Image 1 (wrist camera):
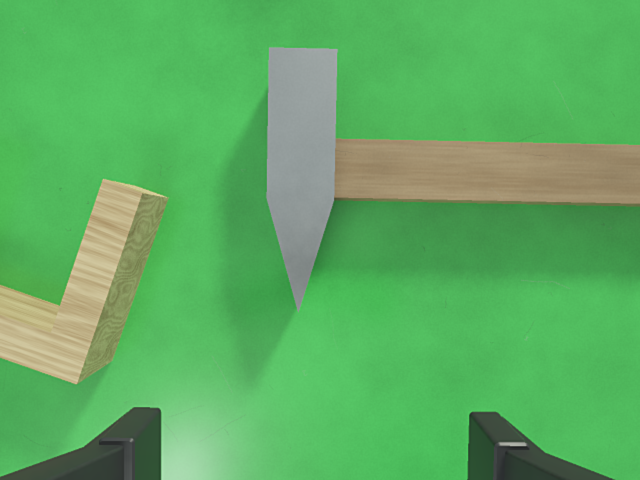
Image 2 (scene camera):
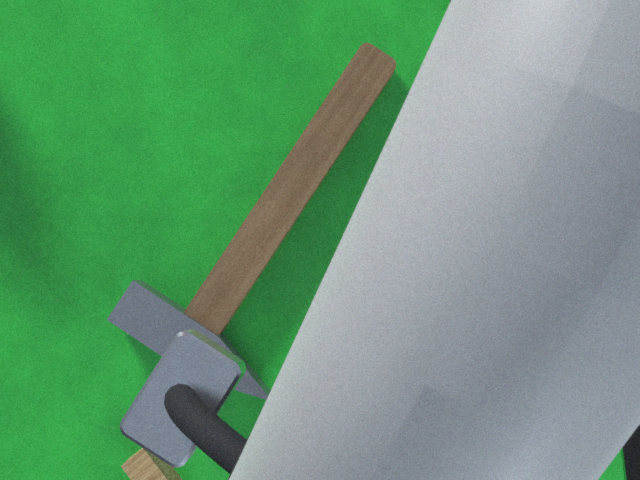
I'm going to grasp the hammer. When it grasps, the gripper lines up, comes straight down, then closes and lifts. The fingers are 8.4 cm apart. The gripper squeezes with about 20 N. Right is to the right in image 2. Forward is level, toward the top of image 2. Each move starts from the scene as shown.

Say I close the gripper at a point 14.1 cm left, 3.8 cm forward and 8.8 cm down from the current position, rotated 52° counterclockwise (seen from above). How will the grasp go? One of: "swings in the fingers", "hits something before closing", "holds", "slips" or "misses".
misses

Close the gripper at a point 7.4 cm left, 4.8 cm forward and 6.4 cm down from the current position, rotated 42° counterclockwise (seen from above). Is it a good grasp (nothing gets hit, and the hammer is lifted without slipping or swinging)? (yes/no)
no
